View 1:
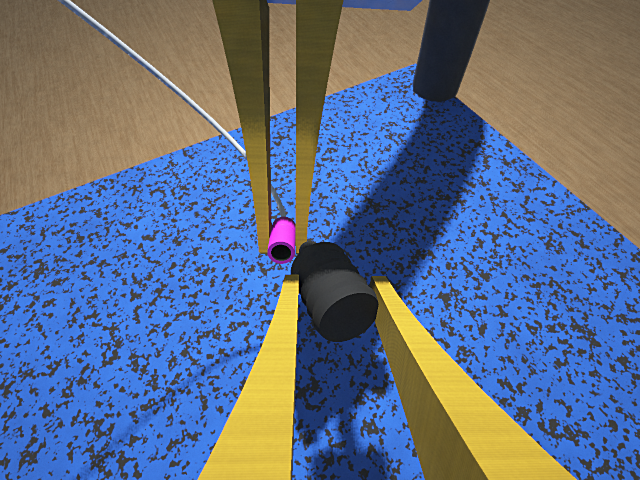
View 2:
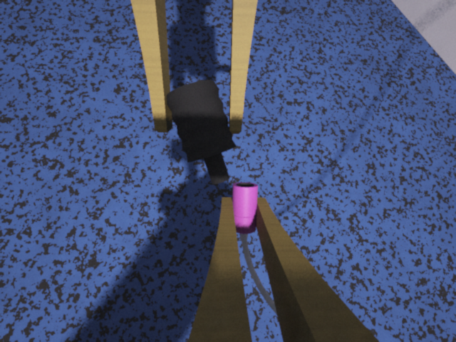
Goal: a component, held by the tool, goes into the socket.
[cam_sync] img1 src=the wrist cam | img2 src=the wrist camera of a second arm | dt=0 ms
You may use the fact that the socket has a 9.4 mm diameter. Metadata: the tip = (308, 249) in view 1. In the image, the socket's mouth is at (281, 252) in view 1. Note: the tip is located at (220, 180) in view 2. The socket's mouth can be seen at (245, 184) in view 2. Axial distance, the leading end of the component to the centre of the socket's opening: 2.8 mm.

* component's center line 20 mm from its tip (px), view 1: (324, 275)
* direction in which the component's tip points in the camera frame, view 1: [-0.35, -0.52, 0.78]
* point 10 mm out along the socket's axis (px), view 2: (245, 165)
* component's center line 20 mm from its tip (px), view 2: (207, 141)
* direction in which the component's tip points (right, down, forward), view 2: [0.30, 0.94, 0.16]
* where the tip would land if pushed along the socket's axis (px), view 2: (220, 186)
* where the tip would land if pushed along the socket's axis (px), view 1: (308, 245)
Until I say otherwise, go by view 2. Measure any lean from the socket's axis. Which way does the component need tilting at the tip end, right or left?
Left
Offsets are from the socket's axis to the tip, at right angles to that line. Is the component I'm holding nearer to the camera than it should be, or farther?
It's nearer than it should be.
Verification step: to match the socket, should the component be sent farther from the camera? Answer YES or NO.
YES
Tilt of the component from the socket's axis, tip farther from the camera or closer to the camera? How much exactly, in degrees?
2° farther
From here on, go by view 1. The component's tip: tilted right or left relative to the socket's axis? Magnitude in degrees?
19° left
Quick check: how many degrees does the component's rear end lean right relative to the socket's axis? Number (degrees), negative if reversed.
19
